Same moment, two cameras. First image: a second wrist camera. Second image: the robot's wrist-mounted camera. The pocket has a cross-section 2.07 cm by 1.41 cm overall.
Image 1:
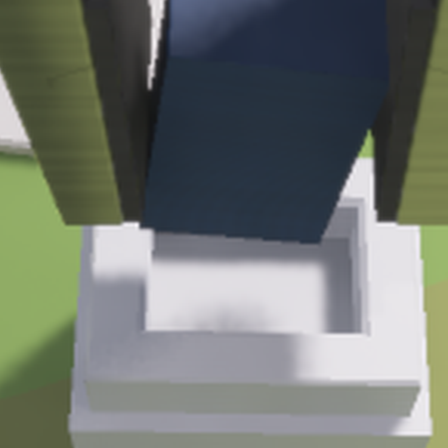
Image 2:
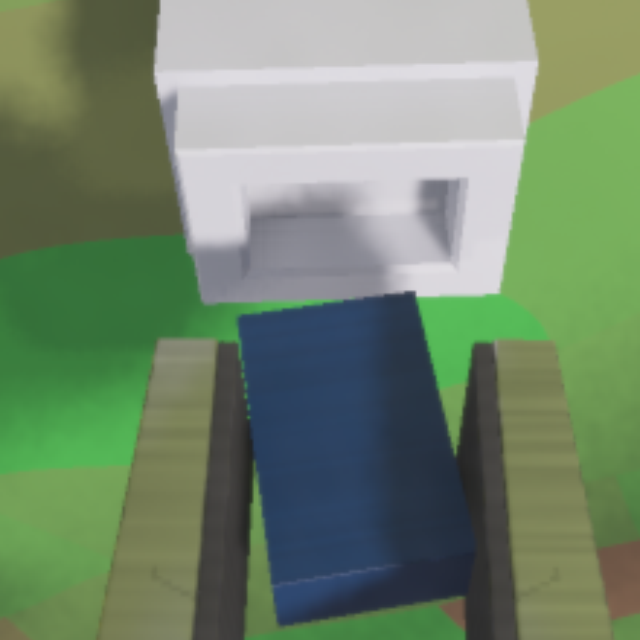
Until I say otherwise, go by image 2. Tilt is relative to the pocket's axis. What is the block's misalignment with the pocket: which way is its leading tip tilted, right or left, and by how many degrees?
Left, 7 degrees

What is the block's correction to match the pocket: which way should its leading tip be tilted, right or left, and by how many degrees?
Right, 7 degrees

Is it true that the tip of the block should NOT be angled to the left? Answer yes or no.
yes

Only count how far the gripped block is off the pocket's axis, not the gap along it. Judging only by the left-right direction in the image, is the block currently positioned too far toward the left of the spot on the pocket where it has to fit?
Yes

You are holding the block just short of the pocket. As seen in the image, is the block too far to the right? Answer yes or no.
No

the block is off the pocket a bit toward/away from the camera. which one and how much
toward, 0.8 mm

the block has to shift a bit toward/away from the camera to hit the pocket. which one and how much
away, 0.8 mm
